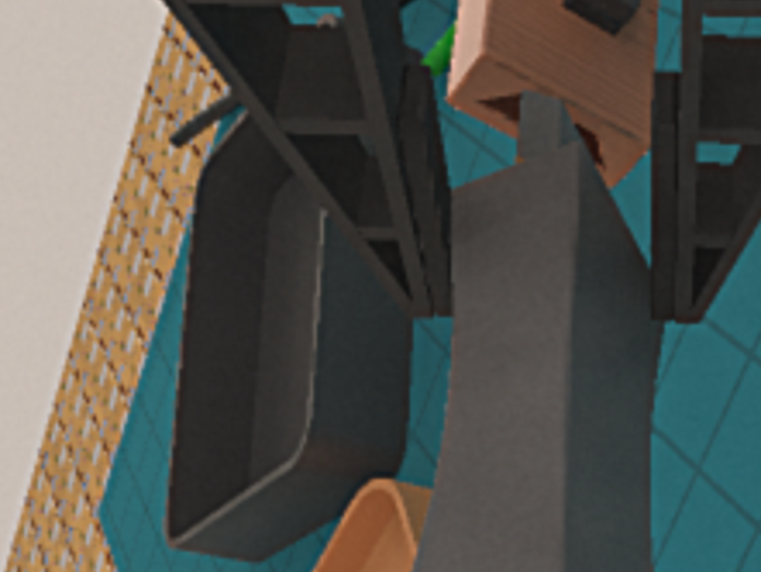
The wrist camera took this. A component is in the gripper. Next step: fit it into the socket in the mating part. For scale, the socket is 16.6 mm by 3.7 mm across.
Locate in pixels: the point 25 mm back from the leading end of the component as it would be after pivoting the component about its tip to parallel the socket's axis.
(552, 318)
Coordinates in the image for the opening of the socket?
(550, 126)
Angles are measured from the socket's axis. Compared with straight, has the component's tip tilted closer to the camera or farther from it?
Farther from the camera.
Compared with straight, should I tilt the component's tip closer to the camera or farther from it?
Closer to the camera.
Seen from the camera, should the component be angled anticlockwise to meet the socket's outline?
Yes
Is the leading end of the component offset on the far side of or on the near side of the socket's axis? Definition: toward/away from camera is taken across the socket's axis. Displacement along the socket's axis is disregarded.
near side
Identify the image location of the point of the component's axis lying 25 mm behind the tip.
(560, 282)
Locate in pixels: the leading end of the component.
(567, 140)
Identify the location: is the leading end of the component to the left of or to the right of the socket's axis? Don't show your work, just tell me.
right
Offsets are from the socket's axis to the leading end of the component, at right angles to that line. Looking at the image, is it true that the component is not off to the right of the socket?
No
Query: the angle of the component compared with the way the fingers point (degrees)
78
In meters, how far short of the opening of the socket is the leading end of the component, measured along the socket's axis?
0.0042 m
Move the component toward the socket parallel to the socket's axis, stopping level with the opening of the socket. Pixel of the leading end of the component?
(569, 112)
